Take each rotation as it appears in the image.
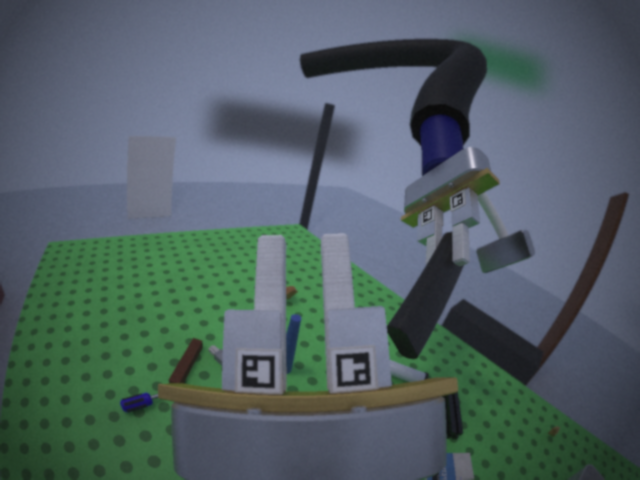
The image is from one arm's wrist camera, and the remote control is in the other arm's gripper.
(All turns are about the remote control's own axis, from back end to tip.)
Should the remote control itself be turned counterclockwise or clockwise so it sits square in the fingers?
counterclockwise

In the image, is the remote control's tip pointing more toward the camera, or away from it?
toward
